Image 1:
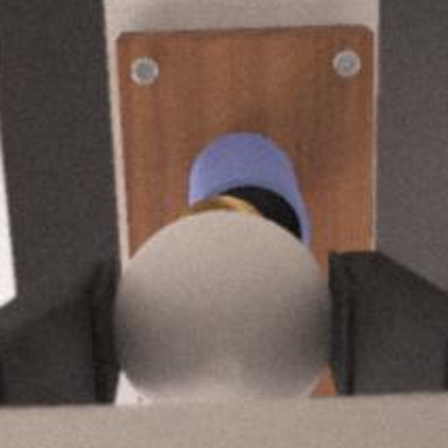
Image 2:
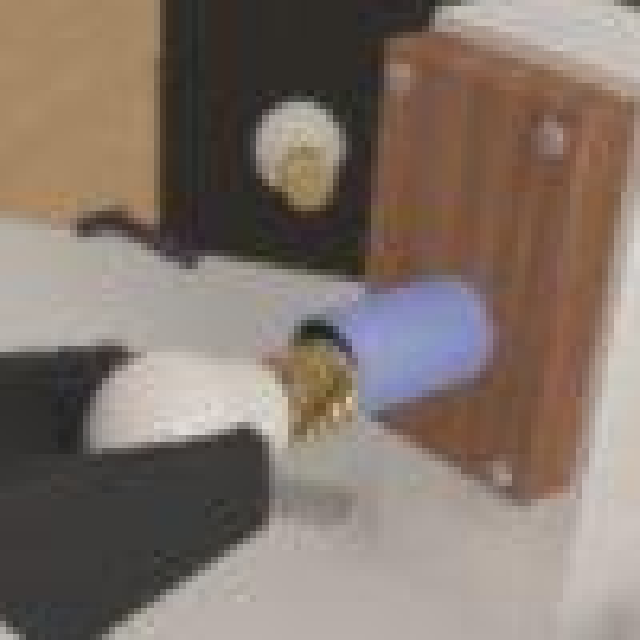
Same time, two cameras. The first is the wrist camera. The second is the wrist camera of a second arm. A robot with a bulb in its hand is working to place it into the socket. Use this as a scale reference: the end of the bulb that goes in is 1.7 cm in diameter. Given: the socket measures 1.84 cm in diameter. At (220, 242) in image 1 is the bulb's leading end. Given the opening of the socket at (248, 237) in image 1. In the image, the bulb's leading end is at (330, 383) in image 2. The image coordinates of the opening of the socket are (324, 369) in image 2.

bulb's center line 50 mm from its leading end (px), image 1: (224, 365)
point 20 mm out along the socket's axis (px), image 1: (253, 279)
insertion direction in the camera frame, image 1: [-0.02, -0.31, 0.95]
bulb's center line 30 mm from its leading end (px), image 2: (199, 430)
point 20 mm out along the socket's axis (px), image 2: (239, 396)
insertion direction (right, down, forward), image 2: [0.78, -0.34, 0.52]
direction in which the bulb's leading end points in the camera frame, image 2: [0.78, -0.37, 0.51]
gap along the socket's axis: 2.5 mm
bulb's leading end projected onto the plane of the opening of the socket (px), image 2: (341, 380)
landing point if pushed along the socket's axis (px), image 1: (220, 237)
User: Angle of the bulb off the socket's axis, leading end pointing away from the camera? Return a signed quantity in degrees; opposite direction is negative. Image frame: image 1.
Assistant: 2
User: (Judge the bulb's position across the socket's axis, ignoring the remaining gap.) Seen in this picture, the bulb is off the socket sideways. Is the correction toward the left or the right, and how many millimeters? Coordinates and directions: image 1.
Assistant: Toward the right, 4.8 mm
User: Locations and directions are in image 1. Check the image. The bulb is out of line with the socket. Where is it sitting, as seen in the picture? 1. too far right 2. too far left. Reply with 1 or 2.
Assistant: 2
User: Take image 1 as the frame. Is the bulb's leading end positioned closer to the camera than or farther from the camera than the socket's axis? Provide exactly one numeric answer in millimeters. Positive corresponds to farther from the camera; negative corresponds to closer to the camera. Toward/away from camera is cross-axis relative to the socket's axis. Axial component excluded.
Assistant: -0.4
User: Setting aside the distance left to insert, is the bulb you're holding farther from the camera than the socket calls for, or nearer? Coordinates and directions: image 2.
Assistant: Nearer
